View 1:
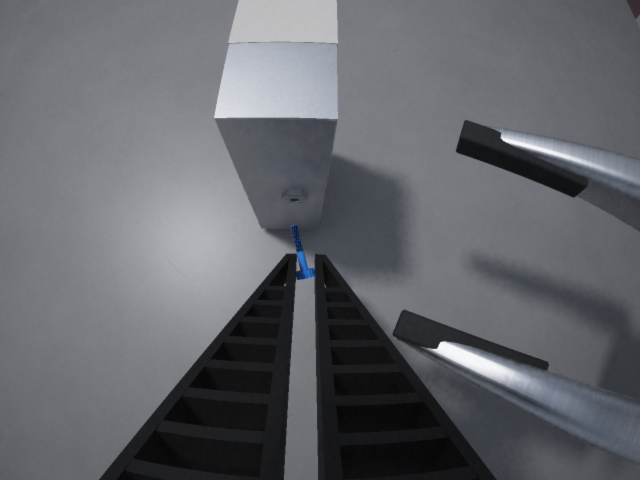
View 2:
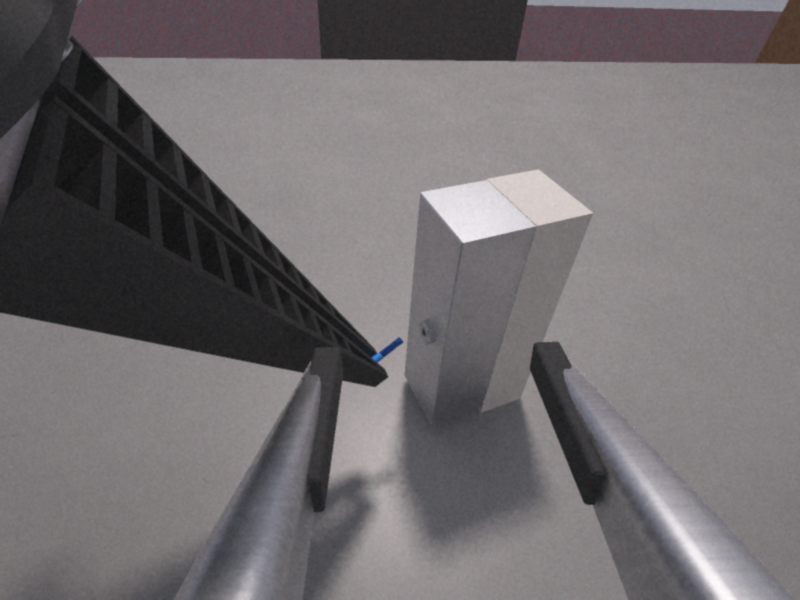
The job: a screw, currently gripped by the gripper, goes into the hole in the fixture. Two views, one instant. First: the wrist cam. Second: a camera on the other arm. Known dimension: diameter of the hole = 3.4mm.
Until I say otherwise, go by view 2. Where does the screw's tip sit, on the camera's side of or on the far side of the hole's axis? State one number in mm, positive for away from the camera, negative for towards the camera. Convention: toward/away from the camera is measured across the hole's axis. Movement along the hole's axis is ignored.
0.0
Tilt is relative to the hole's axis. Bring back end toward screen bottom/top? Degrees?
Toward screen top, 21°
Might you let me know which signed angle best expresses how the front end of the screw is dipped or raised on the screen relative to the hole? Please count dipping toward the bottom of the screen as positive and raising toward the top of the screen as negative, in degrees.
-21°
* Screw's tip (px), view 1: (293,225)
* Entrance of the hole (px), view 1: (294,200)
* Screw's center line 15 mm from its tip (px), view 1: (303,264)
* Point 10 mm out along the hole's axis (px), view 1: (293,225)
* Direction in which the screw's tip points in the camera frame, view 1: [-0.23, -0.97, -0.03]
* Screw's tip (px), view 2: (401,339)
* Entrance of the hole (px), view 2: (423,333)
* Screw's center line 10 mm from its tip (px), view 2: (381,355)
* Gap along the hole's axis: 9.7 mm
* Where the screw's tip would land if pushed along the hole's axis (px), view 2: (423,333)
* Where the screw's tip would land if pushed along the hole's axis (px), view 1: (294,200)
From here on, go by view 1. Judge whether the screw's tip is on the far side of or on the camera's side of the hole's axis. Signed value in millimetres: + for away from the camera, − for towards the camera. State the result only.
0.0
